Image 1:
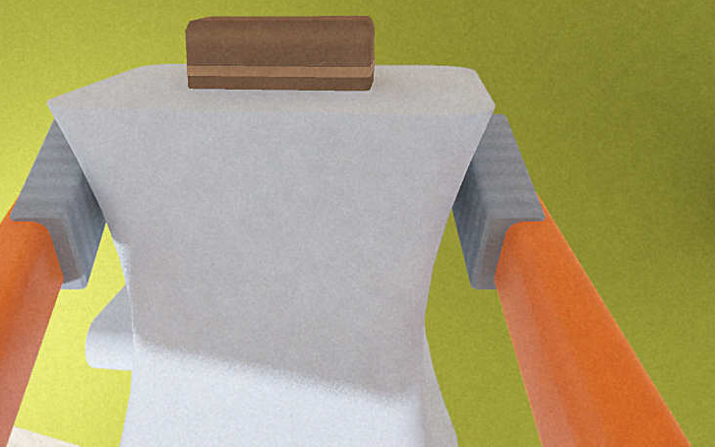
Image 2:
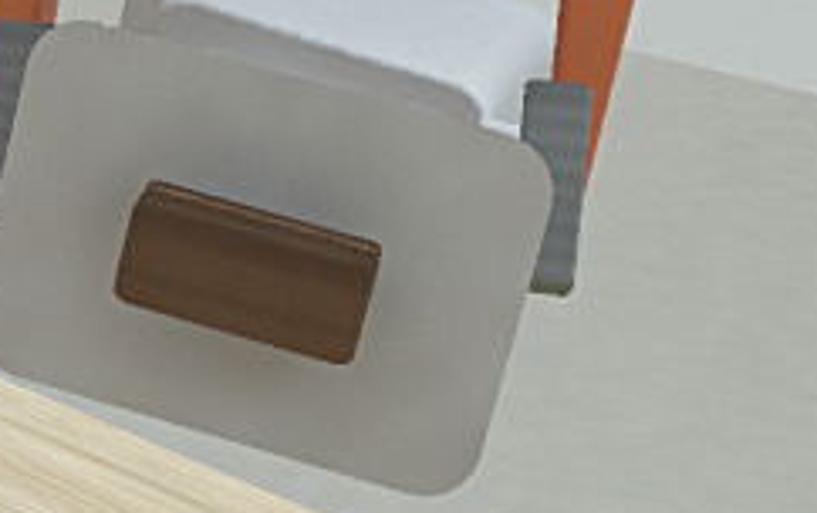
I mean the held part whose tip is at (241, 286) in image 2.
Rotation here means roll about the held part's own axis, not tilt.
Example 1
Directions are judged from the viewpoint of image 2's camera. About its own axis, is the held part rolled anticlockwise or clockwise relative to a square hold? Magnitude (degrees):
9° clockwise

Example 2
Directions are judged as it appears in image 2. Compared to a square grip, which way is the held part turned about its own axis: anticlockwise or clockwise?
clockwise

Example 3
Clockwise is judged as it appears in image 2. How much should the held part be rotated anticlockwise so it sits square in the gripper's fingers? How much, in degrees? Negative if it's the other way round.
+9

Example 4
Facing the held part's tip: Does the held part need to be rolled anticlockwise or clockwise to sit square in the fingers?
anticlockwise
